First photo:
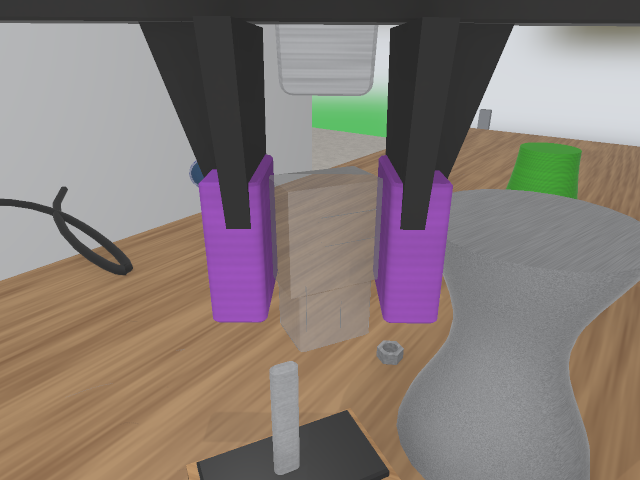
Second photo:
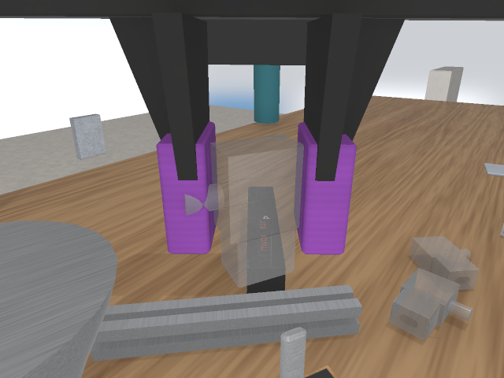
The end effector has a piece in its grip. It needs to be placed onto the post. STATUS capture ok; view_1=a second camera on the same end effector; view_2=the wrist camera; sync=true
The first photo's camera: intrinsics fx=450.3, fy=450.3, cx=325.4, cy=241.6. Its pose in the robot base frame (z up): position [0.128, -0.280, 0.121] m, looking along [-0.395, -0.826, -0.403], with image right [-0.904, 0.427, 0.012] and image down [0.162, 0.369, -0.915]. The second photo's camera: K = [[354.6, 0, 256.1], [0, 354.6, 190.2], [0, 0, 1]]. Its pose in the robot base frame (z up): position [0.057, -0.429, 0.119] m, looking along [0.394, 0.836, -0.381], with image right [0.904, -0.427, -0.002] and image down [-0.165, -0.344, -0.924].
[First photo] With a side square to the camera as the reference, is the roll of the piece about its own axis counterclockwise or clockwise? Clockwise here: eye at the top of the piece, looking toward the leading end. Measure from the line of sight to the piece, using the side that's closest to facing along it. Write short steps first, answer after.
Across its leading end, its midline runs from [289, 337] to [355, 319]
Square to the camera, that would run from [286, 328] to [360, 328]
So it's rolled about 26° counterclockwise
Answer: Counterclockwise
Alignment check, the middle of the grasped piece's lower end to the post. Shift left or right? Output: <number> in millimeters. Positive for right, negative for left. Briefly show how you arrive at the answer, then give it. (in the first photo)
Leading end at [323, 328], post at [283, 365]
Gap along the axis ≈ 15.9 mm
Pushed straight on, it lands at [323, 384]
Its miss has a component of 39.1 px right
Scale that way ≈ 4.11 px/mm
Offset = 39.1 / 4.11 = 9.5 mm
Answer: -9.5
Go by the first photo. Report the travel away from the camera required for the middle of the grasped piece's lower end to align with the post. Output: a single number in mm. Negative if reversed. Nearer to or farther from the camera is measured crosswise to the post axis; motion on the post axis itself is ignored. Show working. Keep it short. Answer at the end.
The first photo: leading end at [323, 328], post at [283, 365]
The second photo: leading end at [257, 267], post at [293, 331]
Let g be the gap along the axis, d the offset away from the first photo's camera, and s the offset to the right in the first photo
s ≈ 9.5 mm
In the first photo it looks 7.4 mm out along the axis: 0.78 g + 0.63 d - 0.03 s = 7.4
In the second photo it looks 15.4 mm out along the axis: 0.72 g - 0.68 d - 0.13 s = 15.4
Solving: g = 16.0 mm, d = -7.6 mm
Answer: 7.6
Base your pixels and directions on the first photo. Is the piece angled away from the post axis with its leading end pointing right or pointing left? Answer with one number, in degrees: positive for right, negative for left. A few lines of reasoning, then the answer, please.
Leading end at [323, 328]
30 mm back along its center line: [324, 199]
If it were straight, that would be at [325, 199]
The difference has a component of 1.0 px left
At about 5.1 px/mm, that's 1.0 / 5.1 = 0.2 mm
Its top leans asin(0.2 / 30) = 0° that way
Answer: 0
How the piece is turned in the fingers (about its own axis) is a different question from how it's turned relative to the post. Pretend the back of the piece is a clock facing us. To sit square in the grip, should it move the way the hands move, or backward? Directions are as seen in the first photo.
It should move the way the hands move, 26°.
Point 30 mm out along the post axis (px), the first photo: [280, 257]
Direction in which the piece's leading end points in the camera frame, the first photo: [0.00, 0.92, 0.39]
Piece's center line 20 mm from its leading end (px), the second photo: [257, 200]
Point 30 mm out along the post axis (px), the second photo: [298, 234]
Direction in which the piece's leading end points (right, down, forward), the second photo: [0.00, 0.92, 0.39]
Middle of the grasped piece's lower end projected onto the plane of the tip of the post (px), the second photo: [257, 313]
